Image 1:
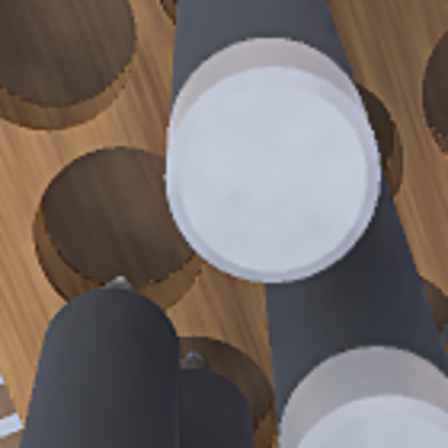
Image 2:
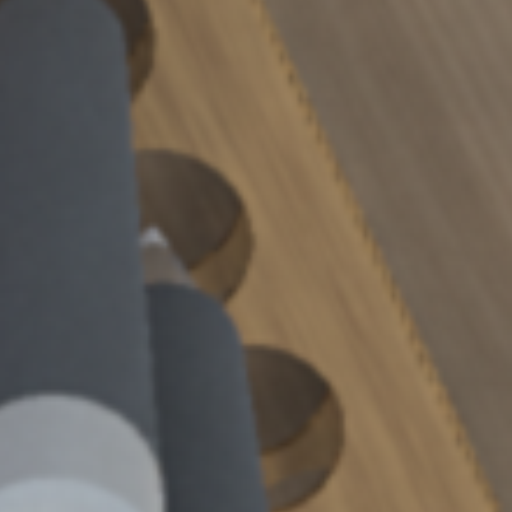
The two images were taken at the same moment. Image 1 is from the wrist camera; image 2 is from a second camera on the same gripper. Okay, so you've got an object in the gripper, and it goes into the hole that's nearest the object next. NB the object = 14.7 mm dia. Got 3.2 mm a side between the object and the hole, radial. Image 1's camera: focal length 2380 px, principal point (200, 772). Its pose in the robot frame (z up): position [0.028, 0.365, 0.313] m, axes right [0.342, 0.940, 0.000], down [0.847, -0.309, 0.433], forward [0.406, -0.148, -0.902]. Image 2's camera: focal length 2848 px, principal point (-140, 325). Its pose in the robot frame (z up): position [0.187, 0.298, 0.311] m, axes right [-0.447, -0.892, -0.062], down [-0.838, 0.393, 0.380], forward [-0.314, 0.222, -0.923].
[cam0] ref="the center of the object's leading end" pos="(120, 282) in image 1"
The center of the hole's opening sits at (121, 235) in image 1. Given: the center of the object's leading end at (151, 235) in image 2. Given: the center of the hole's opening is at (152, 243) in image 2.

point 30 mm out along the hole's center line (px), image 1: (113, 298)
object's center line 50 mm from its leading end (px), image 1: (105, 406)
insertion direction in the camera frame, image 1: [0.00, -0.43, 0.90]
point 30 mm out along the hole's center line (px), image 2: (162, 353)
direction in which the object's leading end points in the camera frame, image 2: [0.06, -0.38, 0.92]
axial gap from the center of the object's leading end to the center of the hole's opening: 7.7 mm
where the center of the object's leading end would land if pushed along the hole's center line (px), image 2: (149, 209)
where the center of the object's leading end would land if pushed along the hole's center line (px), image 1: (122, 266)
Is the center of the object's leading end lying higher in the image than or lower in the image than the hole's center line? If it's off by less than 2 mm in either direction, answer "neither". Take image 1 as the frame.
lower
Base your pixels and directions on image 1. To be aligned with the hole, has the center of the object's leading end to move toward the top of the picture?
yes
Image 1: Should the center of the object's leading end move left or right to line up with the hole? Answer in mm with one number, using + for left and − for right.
0.1
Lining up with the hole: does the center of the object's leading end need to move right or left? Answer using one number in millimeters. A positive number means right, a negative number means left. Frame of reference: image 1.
-0.1
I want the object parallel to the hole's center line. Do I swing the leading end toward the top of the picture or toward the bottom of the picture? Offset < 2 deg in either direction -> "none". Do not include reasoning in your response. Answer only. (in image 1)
none
